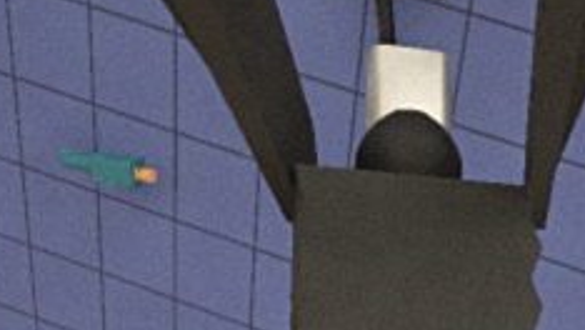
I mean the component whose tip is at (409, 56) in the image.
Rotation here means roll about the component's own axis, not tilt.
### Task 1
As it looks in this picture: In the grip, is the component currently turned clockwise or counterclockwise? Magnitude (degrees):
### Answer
Clockwise, 11°

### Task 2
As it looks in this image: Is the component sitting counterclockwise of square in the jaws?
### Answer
No

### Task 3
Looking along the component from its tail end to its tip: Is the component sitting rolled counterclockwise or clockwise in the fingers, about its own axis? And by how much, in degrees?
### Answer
Clockwise, 11°

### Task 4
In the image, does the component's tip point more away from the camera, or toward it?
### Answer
Away
